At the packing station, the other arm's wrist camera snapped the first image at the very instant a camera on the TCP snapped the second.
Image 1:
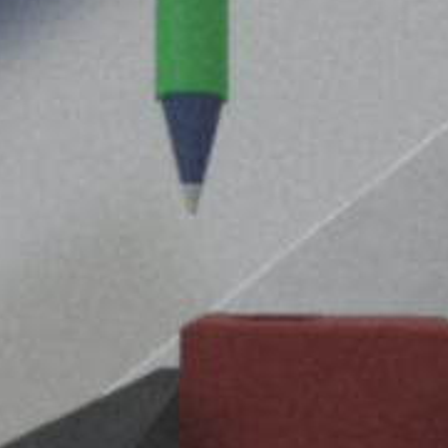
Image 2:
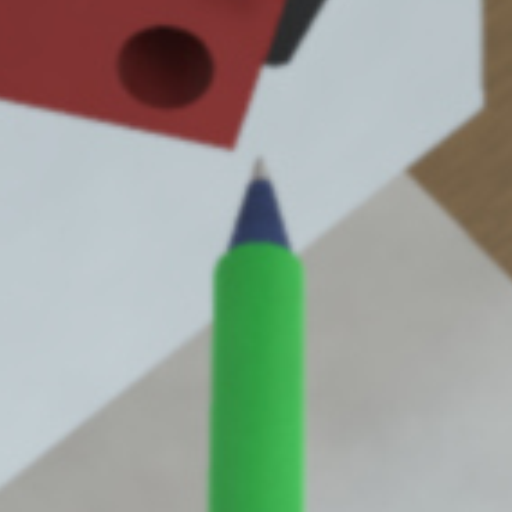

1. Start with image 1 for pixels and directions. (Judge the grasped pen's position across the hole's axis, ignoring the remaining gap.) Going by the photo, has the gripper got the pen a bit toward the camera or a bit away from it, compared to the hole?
A bit toward the camera, 1.3 mm.
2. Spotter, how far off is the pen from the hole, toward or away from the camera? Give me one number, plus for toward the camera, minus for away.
+1.3 mm
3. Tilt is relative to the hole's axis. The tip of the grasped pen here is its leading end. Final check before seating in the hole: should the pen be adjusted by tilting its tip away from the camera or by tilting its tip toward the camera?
It should be adjusted by tilting its tip 5° away from the camera.
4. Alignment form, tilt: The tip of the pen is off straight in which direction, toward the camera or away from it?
The tip is off straight by 5° toward the camera.
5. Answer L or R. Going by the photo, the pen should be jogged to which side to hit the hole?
R
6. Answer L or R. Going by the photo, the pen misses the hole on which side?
L
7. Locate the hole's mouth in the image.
(273, 318)
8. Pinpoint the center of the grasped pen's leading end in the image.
(192, 214)
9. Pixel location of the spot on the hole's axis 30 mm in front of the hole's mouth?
(275, 98)
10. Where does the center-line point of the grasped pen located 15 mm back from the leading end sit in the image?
(192, 104)
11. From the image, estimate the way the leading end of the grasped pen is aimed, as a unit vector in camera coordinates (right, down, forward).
[0.00, 1.00, -0.04]
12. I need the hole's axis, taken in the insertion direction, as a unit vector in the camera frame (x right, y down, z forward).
[-0.01, 1.00, 0.05]
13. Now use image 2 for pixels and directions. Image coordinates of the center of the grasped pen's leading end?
(260, 160)
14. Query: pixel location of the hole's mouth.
(165, 68)
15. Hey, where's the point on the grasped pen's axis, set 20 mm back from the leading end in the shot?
(258, 306)
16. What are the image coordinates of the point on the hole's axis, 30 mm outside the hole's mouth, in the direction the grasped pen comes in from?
(157, 261)
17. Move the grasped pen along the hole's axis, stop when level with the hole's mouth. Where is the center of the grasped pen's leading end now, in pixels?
(260, 73)
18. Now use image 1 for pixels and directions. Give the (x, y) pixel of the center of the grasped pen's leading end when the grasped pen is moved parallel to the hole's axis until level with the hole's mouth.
(191, 318)
